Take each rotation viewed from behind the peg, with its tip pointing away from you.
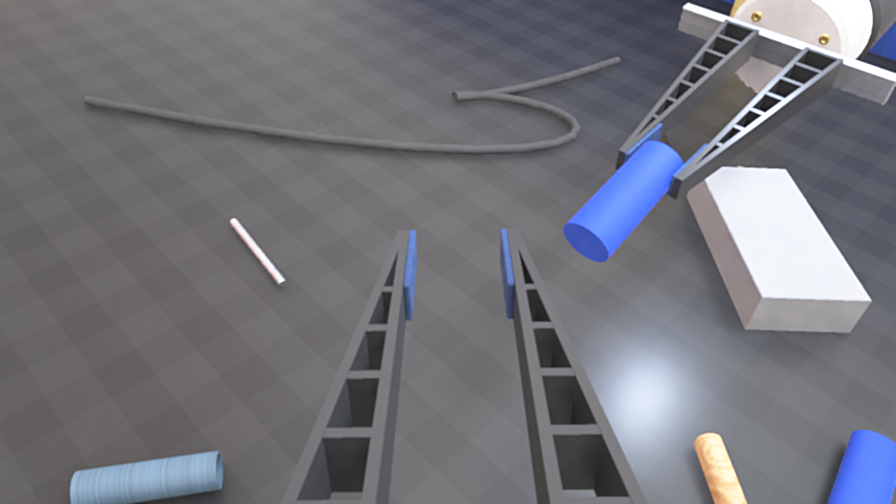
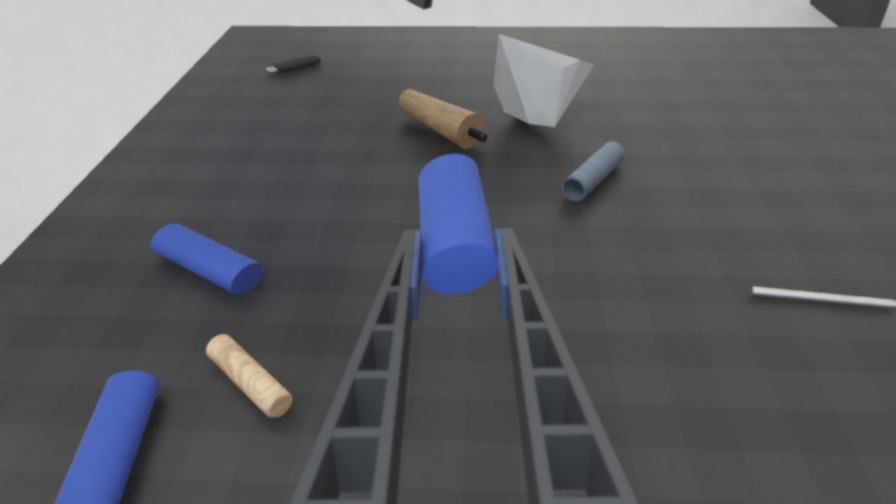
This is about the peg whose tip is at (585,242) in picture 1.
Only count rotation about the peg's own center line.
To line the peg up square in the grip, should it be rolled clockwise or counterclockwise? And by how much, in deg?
Clockwise, 16°
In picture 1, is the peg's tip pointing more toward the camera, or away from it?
Toward
